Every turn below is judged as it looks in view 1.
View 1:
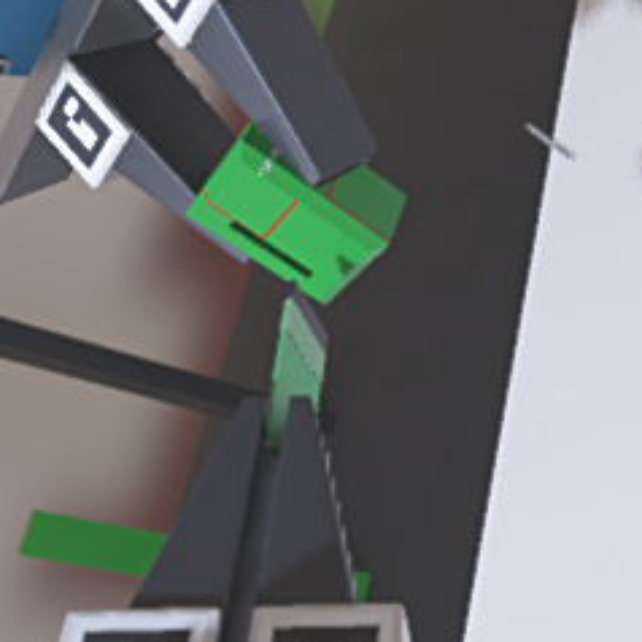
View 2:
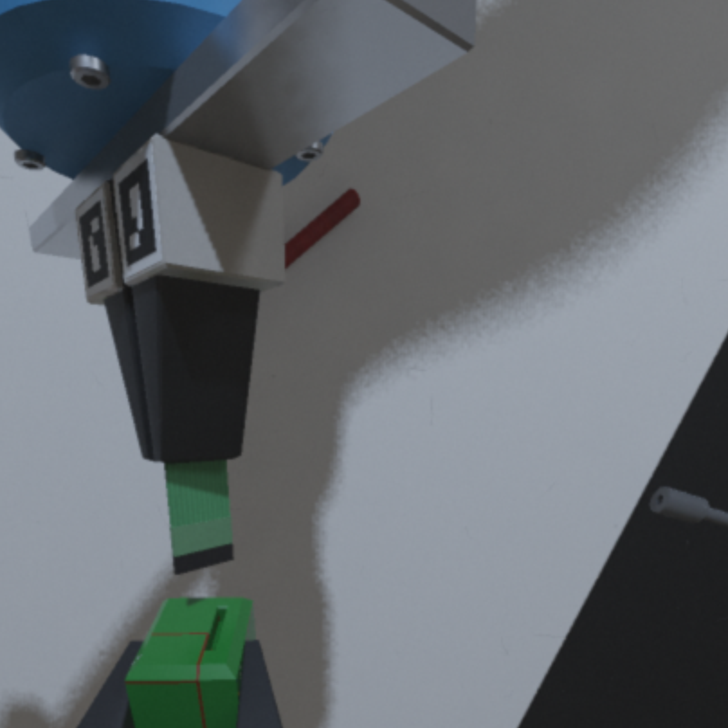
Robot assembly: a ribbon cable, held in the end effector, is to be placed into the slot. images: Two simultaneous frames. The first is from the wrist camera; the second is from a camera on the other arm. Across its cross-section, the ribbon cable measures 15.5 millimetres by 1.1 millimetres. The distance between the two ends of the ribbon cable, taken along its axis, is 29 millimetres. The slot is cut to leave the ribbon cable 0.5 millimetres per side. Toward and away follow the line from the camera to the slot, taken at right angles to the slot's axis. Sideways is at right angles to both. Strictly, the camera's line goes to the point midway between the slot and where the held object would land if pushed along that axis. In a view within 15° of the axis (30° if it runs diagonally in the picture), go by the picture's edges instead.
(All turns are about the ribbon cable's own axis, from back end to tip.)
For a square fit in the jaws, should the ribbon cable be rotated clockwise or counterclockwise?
Clockwise
